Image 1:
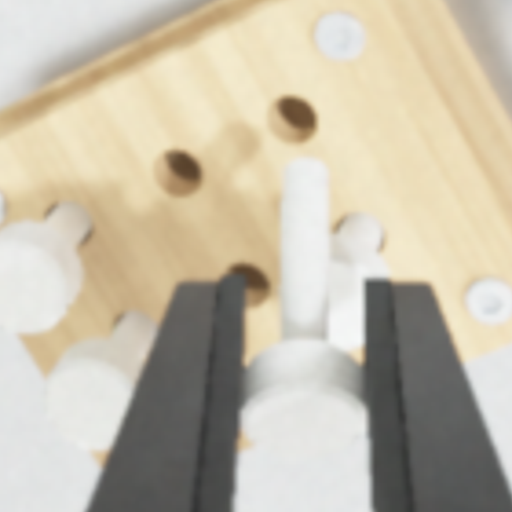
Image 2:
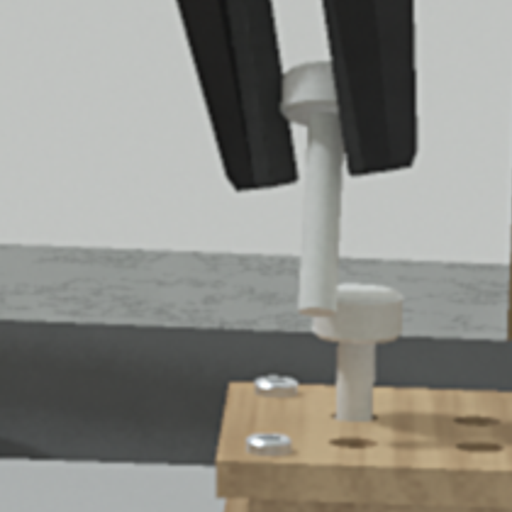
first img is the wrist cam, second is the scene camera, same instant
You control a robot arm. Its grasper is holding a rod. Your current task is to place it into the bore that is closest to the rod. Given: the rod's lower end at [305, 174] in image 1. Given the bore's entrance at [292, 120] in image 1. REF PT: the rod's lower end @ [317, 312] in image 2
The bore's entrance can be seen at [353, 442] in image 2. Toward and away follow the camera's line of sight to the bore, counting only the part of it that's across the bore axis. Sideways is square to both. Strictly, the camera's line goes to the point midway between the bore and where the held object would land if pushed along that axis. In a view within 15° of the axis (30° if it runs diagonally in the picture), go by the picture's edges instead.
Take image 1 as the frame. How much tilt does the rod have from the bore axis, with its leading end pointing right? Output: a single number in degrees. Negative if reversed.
-20
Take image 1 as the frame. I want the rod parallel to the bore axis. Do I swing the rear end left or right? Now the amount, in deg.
20° left
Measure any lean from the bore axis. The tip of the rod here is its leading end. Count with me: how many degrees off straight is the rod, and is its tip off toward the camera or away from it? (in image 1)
15 degrees, toward the camera.
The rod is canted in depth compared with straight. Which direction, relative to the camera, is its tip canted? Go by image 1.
Toward the camera
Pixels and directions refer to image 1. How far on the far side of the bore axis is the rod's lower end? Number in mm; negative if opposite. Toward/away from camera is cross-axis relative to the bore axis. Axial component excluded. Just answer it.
-3.0
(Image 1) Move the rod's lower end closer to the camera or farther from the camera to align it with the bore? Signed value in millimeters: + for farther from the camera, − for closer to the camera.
3.0
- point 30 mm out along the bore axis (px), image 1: [210, 257]
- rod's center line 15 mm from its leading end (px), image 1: [304, 303]
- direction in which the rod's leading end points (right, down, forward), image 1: [-0.02, -0.62, 0.79]
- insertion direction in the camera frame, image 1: [0.19, -0.27, 0.94]
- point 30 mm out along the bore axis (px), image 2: [362, 172]
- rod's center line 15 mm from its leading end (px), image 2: [323, 180]
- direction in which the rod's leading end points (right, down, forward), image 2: [-0.05, 0.98, -0.21]
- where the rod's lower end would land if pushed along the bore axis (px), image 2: [313, 438]
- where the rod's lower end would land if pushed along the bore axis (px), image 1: [337, 114]
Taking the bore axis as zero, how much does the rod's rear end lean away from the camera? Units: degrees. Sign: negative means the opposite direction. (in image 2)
25
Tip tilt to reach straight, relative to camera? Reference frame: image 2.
25° away from the camera.
